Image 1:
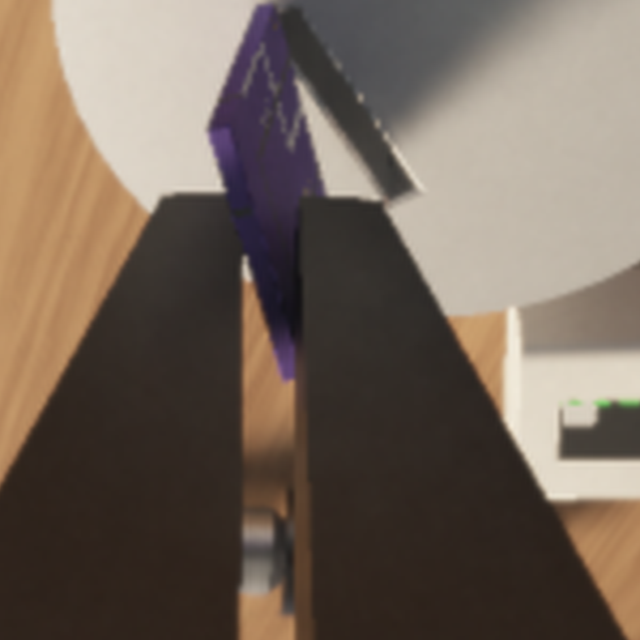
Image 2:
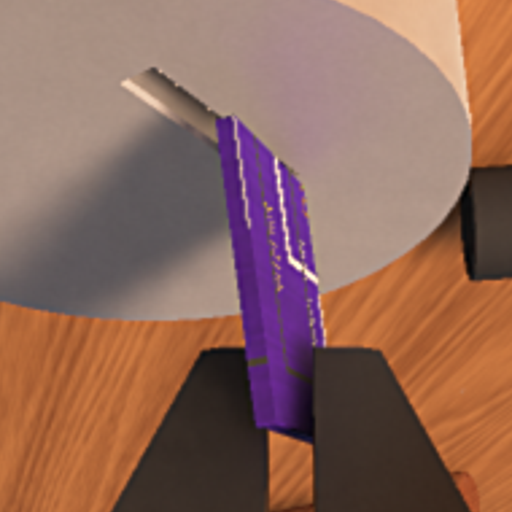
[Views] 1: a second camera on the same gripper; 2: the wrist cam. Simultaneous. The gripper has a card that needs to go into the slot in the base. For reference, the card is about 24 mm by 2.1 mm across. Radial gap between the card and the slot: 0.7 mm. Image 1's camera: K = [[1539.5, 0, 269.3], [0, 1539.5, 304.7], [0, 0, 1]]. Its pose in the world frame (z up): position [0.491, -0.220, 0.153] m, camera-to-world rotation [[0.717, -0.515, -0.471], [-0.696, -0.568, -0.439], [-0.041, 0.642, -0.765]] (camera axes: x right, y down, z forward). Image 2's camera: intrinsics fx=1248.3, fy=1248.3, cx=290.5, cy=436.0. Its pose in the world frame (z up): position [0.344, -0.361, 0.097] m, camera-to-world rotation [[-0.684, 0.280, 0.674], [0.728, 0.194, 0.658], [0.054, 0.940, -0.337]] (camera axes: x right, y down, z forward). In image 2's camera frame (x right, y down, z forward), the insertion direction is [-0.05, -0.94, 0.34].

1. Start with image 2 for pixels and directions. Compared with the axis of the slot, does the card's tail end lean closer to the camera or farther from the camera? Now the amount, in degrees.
11° farther

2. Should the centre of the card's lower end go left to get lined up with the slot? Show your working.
Leading end at (262, 153), slot at (215, 132)
Gap along the axis ≈ 2.6 mm
Pushed straight in, it lands at (261, 133)
Its miss has a component of 45.7 px right
Scale that way ≈ 9.04 px/mm
Offset = 45.7 / 9.04 = 5.1 mm
Answer: Yes

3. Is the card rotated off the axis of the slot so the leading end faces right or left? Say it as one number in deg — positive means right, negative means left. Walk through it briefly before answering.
Leading end at (262, 153)
30 mm back along its center line: (299, 419)
If it were straight, that would be at (276, 407)
The difference has a component of 24.3 px right
At about 9.57 px/mm, that's 24.3 / 9.57 = 2.5 mm
Its tail end leans asin(2.5 / 30) = 5° that way, so its leading end points left
Answer: -5

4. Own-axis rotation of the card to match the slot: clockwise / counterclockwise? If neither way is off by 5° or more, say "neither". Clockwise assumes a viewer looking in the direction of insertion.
Counterclockwise

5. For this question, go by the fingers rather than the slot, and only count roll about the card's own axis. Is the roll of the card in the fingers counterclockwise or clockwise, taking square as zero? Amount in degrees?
18° counterclockwise

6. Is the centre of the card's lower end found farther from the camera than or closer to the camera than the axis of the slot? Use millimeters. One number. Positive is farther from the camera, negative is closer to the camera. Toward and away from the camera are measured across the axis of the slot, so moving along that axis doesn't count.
0.6

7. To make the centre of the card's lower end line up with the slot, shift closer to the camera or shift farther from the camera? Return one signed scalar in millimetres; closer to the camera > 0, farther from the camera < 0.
0.6
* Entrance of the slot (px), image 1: (345, 110)
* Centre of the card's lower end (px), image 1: (295, 115)
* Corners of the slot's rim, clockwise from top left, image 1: (266, 23), (295, 8), (418, 191), (390, 204)
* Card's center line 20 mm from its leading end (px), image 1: (273, 198)
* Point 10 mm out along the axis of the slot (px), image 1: (344, 166)
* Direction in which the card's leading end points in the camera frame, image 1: [0.11, -0.48, 0.87]
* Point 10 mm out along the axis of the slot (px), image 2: (218, 211)
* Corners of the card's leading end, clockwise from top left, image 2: (215, 118), (234, 113), (303, 183), (286, 187)
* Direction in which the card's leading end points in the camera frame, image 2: [-0.13, -0.98, 0.15]
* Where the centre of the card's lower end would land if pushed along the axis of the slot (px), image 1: (296, 101)
